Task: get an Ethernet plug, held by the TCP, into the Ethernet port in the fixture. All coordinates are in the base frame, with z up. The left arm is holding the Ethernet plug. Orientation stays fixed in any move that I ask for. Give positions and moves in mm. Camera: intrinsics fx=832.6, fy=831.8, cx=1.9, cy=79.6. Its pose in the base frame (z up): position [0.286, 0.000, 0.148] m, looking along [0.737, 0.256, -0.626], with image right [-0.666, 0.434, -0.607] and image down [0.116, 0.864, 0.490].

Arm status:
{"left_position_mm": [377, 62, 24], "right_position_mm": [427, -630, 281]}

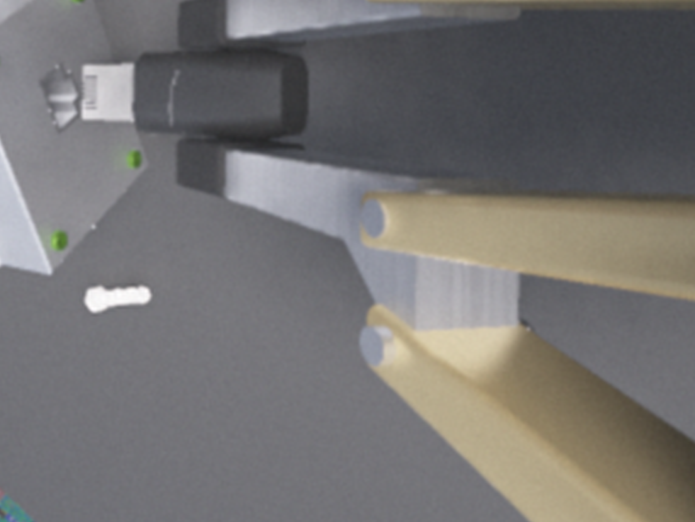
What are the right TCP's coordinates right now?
[427, -630, 281]
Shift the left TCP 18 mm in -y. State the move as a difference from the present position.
[0, -18, 0]
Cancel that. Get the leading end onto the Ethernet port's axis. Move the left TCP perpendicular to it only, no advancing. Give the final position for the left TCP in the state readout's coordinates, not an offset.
[377, 63, 25]
